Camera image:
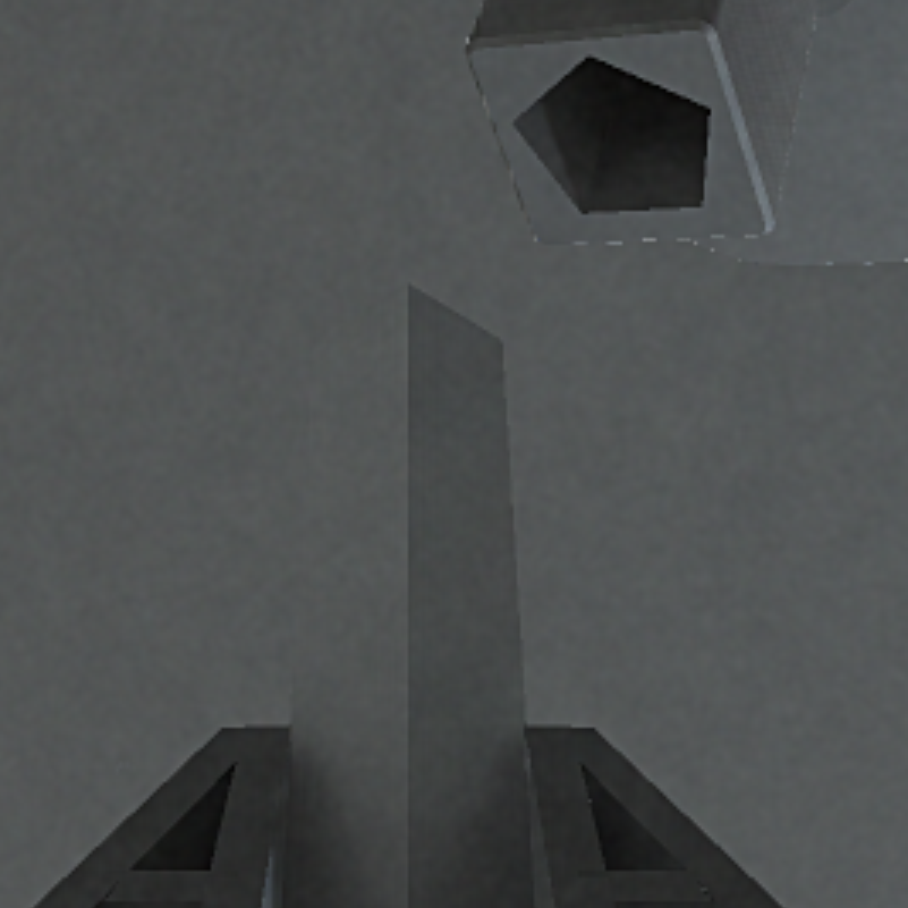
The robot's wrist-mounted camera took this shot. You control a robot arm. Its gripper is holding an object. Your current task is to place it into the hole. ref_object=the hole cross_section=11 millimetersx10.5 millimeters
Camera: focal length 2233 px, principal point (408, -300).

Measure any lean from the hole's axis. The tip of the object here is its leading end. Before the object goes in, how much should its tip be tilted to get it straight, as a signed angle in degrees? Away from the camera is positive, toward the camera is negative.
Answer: -13°
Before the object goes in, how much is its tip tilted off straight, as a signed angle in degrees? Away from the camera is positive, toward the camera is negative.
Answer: +13°
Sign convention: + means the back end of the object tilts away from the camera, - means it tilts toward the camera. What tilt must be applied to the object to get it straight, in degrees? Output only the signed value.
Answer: +13
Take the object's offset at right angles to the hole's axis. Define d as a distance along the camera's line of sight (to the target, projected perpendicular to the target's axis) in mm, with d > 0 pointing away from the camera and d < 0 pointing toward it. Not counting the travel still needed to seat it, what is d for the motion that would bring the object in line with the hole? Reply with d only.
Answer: -19.9
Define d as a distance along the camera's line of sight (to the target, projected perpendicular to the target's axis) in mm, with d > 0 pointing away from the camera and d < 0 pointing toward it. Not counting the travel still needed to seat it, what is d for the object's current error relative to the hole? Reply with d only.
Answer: 19.9
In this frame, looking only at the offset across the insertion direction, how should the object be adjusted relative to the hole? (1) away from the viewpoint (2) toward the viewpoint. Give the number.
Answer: 2
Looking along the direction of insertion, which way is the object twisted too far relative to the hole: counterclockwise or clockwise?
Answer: clockwise
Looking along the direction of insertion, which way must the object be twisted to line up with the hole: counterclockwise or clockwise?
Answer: counterclockwise
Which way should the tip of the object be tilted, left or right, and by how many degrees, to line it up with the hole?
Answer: Right, 13 degrees
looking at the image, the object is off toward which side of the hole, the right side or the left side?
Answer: the left side
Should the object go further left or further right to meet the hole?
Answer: right
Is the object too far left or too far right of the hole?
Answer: left
